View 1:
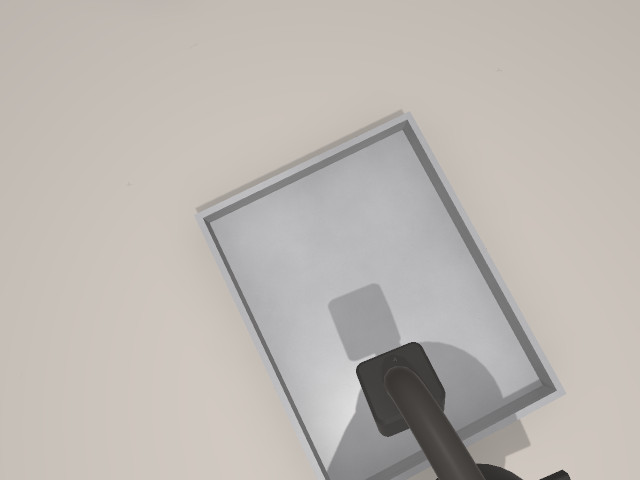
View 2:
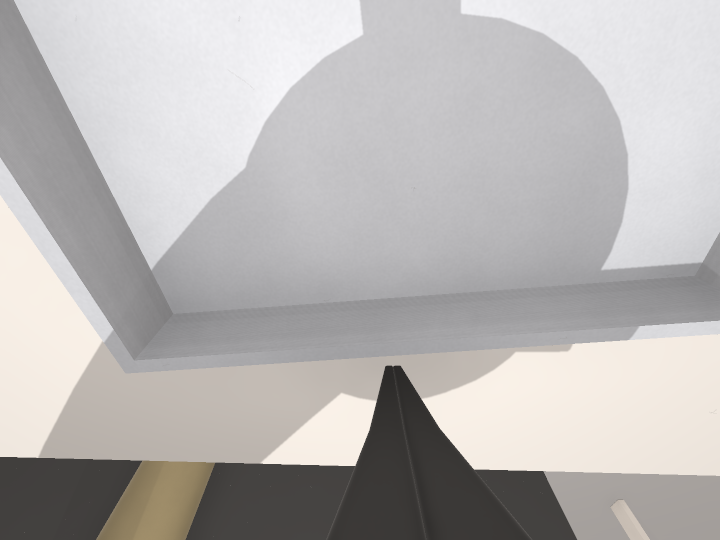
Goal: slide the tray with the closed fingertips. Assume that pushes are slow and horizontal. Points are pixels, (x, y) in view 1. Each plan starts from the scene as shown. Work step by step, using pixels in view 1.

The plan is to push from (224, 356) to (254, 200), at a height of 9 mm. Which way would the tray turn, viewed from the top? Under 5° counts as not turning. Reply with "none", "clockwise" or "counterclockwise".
Center of mass: (372, 301)
Looking along the push, its line passes 83 mm left of the center of mass.
Pushing on the left turns it clockwise.
Answer: clockwise

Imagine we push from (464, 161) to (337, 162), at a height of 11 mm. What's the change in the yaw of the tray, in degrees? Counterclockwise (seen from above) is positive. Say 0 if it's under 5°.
Center of mass: (372, 301)
Looking along the push, its line passes 88 mm right of the center of mass.
Pushing on the right turns it counterclockwise.
Answer: 25
